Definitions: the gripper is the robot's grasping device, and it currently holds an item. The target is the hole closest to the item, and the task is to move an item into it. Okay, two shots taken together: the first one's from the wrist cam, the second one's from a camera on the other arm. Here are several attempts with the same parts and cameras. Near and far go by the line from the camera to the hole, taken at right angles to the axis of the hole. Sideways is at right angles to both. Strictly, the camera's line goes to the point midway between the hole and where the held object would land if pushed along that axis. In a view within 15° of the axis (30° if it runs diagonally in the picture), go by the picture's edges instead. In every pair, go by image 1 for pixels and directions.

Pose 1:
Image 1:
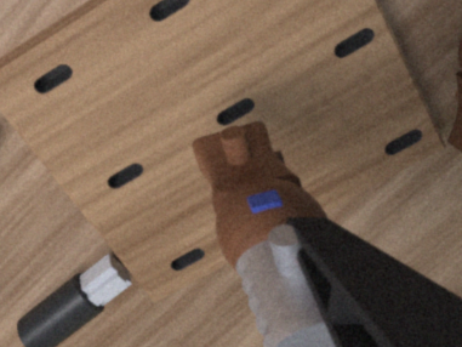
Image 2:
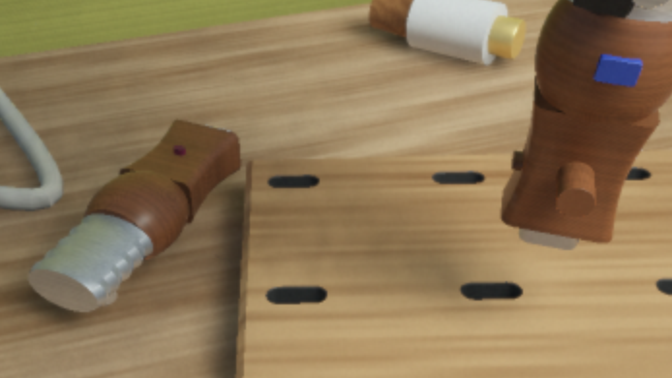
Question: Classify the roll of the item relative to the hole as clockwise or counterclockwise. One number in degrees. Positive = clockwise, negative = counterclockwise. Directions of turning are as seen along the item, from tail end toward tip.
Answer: 14

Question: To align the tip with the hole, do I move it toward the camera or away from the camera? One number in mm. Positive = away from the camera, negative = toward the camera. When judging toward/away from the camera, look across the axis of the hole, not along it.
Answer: 8.5

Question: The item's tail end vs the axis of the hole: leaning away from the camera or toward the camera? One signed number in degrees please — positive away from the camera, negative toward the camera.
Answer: -5

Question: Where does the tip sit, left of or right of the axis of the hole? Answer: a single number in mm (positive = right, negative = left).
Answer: -6.5

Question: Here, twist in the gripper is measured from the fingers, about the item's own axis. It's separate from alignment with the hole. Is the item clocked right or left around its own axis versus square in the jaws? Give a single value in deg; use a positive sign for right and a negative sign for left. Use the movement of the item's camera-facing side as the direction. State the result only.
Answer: -20

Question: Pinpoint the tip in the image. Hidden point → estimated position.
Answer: (226, 136)

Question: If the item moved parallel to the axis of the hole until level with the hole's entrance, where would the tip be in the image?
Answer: (205, 104)

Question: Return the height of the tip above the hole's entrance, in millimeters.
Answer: 19.8 mm

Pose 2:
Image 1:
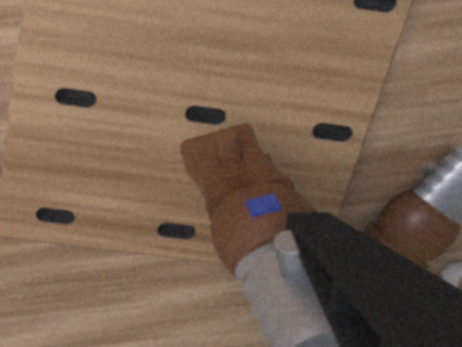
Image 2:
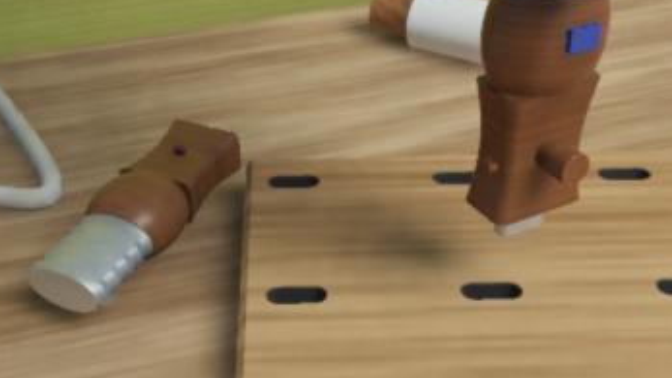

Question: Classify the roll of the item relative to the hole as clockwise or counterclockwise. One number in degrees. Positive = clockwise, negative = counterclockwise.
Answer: -26

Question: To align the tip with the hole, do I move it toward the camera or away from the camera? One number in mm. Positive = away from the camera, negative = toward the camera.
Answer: 2.6

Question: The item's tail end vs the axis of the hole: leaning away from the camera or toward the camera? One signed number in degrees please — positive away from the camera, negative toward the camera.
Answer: 2

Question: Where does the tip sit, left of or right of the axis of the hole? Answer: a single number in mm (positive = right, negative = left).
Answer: -1.9

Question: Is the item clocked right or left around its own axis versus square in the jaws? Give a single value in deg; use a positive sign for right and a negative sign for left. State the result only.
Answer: -17

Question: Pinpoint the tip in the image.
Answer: (211, 138)

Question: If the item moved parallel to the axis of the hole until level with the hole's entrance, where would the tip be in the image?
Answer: (196, 111)

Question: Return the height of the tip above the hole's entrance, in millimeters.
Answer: 17.7 mm

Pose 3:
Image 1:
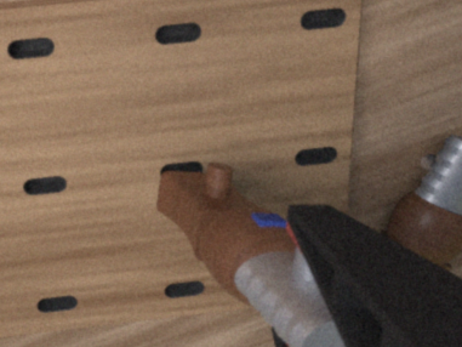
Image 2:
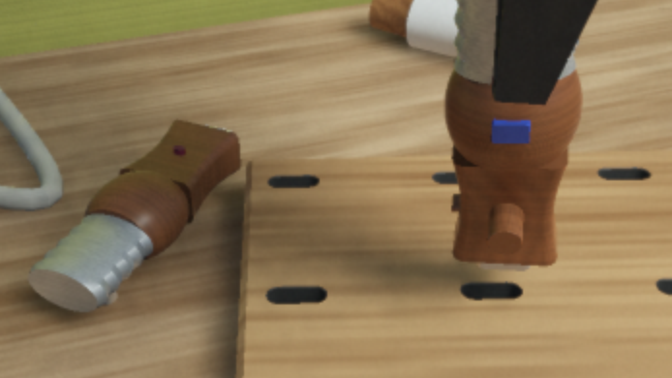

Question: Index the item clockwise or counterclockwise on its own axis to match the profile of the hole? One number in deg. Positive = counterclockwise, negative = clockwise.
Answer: 13

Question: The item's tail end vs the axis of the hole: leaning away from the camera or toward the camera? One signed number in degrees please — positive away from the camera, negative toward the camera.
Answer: -5

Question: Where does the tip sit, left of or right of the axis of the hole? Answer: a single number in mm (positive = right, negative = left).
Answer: -1.5

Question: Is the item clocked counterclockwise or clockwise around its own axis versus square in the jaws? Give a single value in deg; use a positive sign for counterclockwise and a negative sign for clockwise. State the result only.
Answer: -8

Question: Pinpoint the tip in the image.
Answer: (183, 184)

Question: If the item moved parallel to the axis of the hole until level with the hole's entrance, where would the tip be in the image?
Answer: (176, 171)

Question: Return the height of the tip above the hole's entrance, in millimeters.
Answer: 7.4 mm

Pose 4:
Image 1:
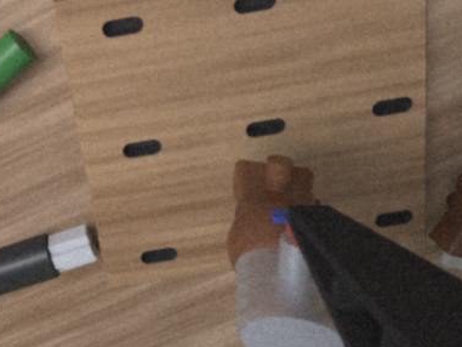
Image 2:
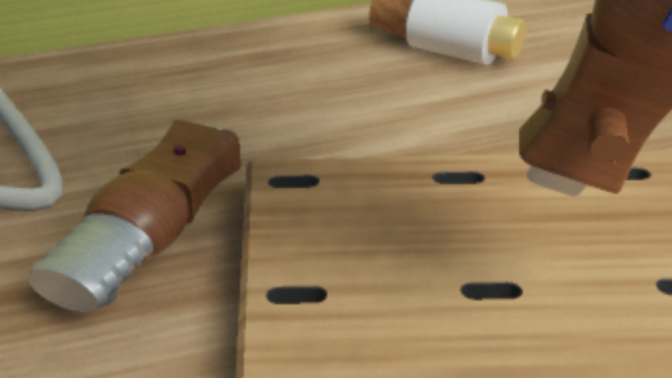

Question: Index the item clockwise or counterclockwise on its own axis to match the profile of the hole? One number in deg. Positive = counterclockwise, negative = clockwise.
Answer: 11

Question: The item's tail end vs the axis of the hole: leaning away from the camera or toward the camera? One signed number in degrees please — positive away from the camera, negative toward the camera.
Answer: -16

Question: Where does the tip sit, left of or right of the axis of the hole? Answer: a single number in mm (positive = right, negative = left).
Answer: -7.5

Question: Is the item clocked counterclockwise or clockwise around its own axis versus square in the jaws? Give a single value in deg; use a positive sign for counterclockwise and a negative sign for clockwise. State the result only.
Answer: 1

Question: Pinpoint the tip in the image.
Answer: (270, 174)

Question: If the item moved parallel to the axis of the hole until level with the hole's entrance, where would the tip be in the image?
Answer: (240, 131)

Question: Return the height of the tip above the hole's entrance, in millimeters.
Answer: 27.6 mm

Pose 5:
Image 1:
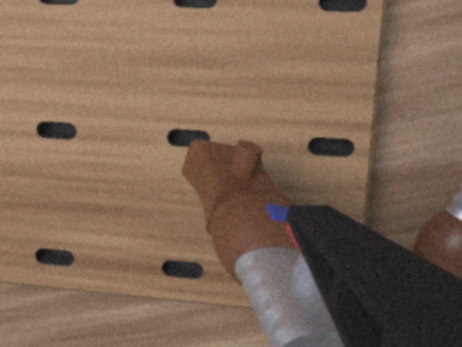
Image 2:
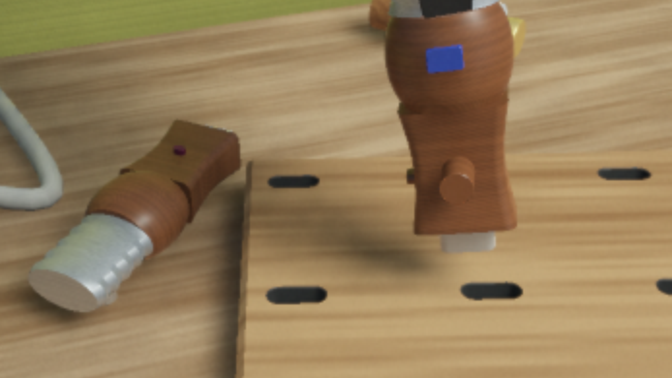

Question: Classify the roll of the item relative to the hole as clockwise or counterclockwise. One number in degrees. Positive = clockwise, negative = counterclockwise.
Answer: 11

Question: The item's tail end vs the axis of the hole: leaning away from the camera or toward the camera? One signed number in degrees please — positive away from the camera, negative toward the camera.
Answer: 12

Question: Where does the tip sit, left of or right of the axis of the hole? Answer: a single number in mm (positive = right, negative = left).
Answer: 6.0

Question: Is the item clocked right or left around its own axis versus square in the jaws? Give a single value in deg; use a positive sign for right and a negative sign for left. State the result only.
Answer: 11

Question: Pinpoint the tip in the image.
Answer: (214, 152)

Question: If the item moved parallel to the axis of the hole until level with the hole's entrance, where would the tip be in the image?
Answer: (209, 139)

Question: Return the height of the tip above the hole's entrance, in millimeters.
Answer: 12.0 mm

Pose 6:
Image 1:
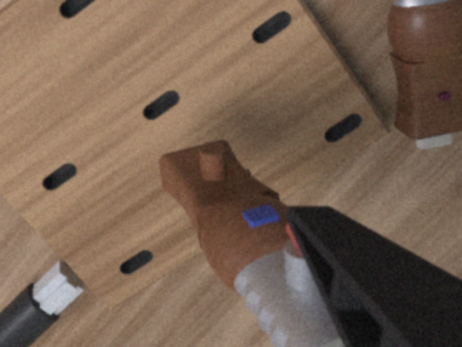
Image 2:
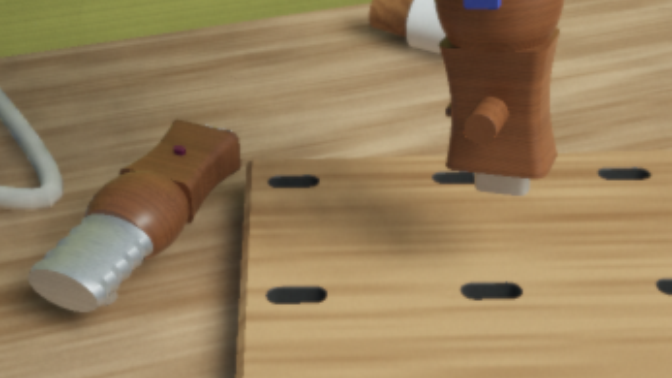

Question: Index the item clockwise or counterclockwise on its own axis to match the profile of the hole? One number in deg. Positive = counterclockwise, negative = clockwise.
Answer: 28

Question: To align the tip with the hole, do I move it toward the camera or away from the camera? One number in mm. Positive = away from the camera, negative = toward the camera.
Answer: -6.7

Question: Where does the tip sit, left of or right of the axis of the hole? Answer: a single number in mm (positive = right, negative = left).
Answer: 0.7

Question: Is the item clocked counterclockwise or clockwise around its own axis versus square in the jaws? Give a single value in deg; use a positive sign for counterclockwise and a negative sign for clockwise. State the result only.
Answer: 11

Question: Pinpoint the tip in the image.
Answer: (186, 154)

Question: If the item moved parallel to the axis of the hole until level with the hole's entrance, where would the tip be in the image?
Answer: (171, 121)

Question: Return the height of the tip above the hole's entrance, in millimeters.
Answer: 21.7 mm
